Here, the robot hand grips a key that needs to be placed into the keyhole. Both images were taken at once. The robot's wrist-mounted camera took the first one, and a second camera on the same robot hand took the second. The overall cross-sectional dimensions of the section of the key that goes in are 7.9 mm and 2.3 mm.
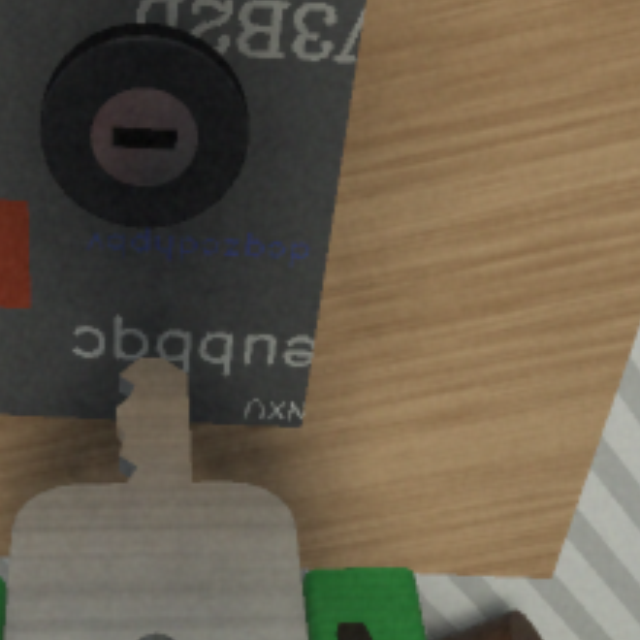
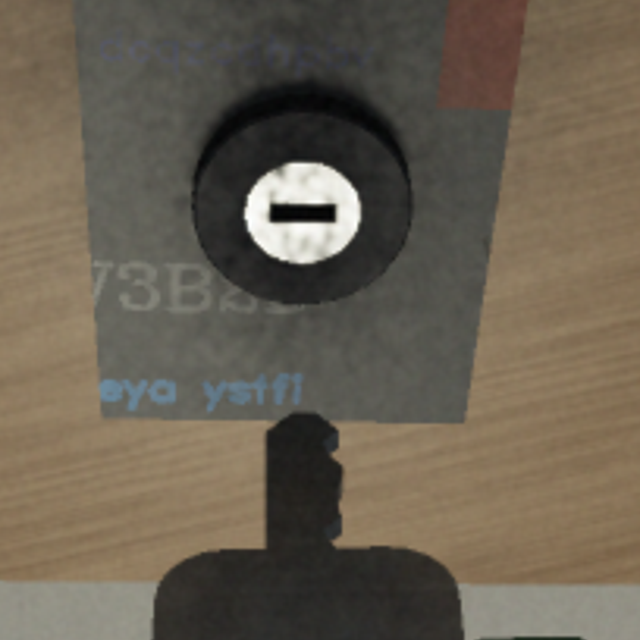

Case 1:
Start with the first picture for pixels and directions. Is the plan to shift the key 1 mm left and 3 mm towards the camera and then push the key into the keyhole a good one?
No. Twist the key 3.2 degrees clockwise, as seen from its tail end. Then make that move, and push it straight in.
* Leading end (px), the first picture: (151, 365)
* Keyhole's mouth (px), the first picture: (144, 138)
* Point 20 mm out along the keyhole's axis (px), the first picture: (141, 223)
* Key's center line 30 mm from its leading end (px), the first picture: (154, 558)
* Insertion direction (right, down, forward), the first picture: [0.00, -0.74, 0.67]
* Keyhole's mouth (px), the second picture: (303, 213)
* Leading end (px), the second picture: (304, 421)
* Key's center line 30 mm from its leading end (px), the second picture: (307, 628)
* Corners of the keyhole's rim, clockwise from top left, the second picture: (268, 202), (337, 204), (336, 224), (268, 223)
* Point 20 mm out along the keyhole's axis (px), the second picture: (309, 310)
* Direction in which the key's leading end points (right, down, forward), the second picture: [-0.03, -0.75, 0.66]
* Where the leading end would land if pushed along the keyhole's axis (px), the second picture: (291, 191)
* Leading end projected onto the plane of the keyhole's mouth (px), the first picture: (155, 159)
